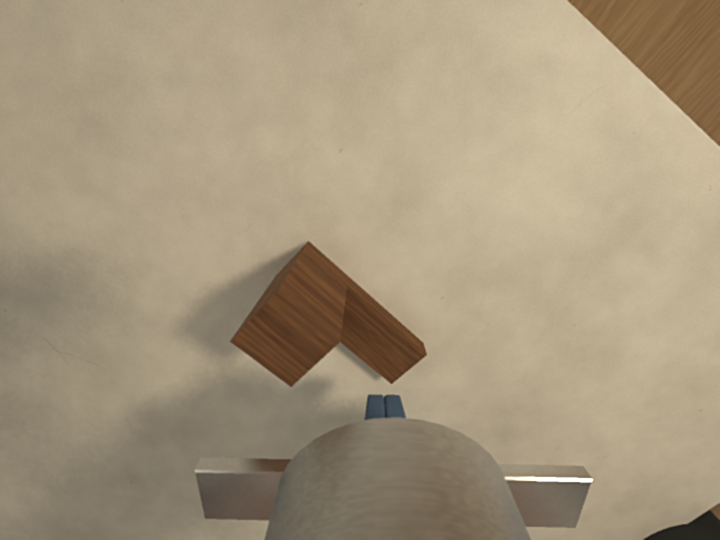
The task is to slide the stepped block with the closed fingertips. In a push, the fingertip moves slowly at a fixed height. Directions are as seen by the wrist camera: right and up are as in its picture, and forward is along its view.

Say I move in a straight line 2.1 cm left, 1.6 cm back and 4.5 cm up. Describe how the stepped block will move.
It slides, and turns counterclockwise by about 10° (seen from above).
